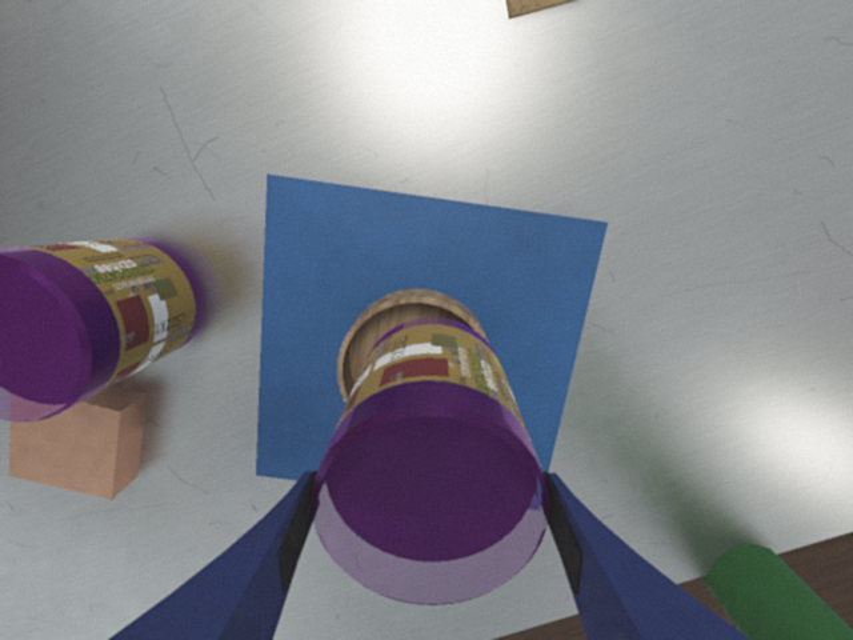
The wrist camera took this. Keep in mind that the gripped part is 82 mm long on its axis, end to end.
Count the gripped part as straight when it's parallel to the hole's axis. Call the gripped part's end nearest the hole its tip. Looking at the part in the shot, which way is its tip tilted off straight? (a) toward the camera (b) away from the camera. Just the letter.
a

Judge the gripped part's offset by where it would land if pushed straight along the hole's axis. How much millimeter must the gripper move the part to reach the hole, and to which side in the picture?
8 mm to the left

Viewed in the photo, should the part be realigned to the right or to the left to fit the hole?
Left
